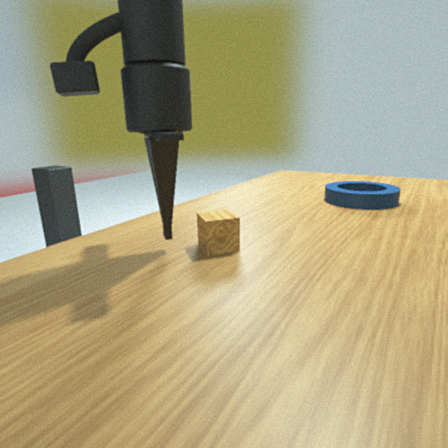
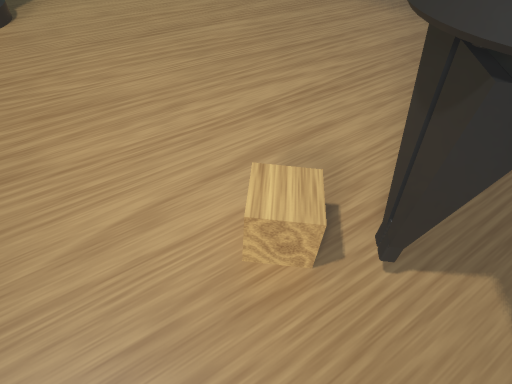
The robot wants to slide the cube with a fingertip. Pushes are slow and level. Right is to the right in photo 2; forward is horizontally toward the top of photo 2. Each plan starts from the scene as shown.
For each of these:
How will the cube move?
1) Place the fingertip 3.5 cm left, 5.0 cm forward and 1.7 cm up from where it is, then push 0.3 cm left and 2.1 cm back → It slides, and turns clockwise by about 15° (seen from above).
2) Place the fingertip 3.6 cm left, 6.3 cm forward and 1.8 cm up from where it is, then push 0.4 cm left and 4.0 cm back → It slides, and turns clockwise by about 20° (seen from above).
